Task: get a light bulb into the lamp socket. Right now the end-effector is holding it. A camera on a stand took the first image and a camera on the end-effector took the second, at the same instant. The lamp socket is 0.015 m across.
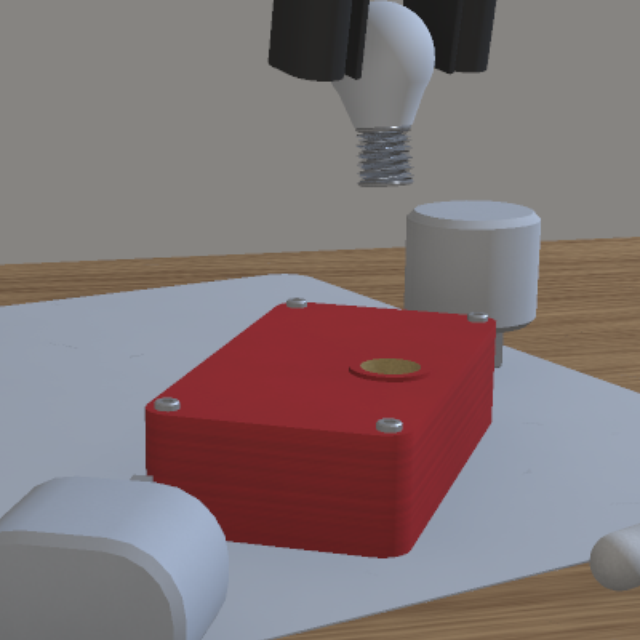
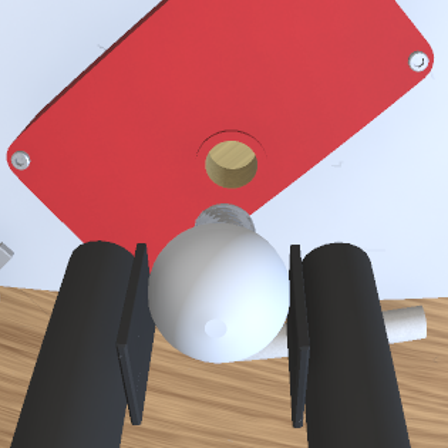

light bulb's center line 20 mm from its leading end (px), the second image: (221, 269)
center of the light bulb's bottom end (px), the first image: (385, 184)
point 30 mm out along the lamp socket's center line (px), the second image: (228, 213)
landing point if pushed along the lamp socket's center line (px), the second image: (229, 154)
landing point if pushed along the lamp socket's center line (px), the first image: (381, 363)
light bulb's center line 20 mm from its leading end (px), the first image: (382, 100)
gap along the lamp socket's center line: 44.6 mm
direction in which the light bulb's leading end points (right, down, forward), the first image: [0.05, 0.97, 0.22]
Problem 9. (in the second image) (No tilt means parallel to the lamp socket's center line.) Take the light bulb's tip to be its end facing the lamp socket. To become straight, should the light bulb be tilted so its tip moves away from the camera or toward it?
It should be tilted so its tip moves toward the camera.
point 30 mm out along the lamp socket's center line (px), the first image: (393, 246)
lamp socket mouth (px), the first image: (390, 366)
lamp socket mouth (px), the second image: (231, 165)
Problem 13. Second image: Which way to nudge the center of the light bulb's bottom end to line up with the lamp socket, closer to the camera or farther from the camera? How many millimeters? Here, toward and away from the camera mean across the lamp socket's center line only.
3.3 mm farther
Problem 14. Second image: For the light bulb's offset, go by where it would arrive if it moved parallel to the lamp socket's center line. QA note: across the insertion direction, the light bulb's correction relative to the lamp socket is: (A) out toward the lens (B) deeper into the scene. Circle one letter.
B
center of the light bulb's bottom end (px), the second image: (224, 230)
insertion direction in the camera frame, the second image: [0.00, -0.26, 0.97]
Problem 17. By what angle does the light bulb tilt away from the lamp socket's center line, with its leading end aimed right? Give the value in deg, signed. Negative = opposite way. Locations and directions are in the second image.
1
